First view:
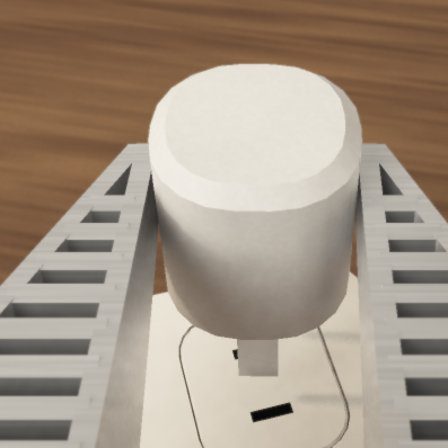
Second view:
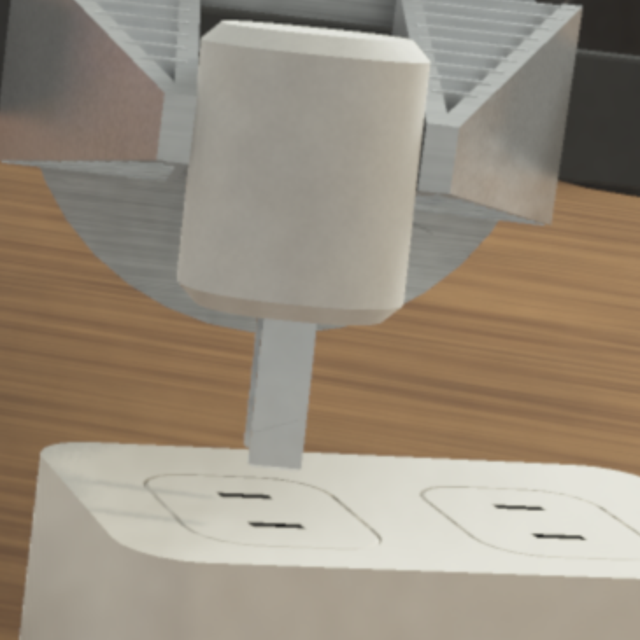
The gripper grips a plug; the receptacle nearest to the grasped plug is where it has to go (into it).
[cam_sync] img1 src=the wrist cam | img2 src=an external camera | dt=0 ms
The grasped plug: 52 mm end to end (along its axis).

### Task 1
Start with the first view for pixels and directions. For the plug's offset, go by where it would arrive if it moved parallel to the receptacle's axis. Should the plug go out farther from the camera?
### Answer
No

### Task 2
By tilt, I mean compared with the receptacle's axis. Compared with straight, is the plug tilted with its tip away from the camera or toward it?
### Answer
It's tilted with its tip away from the camera.

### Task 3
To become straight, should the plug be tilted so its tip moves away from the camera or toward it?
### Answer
It should be tilted so its tip moves toward the camera.

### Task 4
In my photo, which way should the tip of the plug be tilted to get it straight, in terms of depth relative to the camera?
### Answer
Toward the camera

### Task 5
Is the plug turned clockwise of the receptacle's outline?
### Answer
Yes.

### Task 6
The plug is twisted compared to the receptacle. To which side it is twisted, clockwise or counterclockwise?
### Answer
Clockwise
